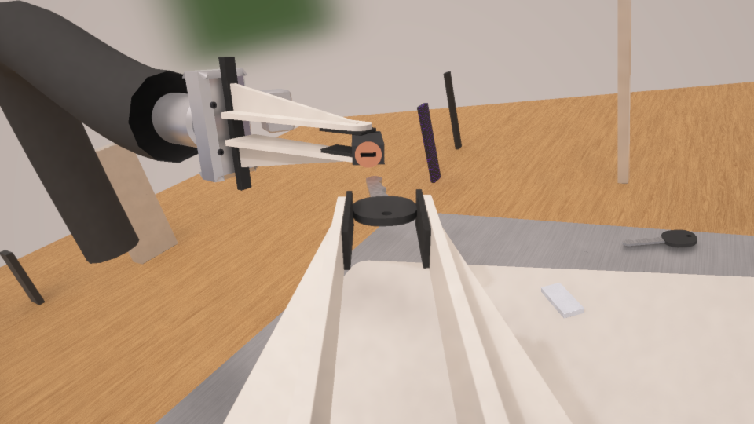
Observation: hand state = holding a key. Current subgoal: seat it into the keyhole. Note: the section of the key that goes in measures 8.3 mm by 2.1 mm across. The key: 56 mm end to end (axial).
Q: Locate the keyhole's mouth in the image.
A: (368, 154)

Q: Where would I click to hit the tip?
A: (374, 178)

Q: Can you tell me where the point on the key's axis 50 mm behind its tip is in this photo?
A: (386, 215)

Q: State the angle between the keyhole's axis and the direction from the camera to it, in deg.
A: 13.6°

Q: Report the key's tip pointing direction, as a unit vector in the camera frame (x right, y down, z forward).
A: [-0.10, -0.36, 0.93]

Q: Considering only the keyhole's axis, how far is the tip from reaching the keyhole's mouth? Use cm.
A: Unclear from nearly end-on: probably 1.70 to 4.20 cm. A look from the side would settle it.

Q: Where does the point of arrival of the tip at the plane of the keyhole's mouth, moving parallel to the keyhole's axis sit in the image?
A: (372, 165)

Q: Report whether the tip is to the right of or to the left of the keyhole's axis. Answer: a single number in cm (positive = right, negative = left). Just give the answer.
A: 0.20

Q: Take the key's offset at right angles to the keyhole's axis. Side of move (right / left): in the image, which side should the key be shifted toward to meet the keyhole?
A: Left

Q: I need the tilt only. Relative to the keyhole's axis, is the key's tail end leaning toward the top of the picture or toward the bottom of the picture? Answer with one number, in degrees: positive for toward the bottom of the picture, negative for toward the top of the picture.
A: 0.2

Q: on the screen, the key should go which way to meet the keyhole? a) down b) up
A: b

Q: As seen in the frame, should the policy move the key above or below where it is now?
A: Above

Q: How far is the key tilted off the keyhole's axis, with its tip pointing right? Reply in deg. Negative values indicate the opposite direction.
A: -3.0

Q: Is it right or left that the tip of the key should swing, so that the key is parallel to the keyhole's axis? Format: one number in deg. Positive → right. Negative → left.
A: 3.0

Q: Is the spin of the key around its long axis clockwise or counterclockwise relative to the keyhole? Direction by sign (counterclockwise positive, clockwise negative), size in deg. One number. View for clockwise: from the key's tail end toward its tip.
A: 0.0
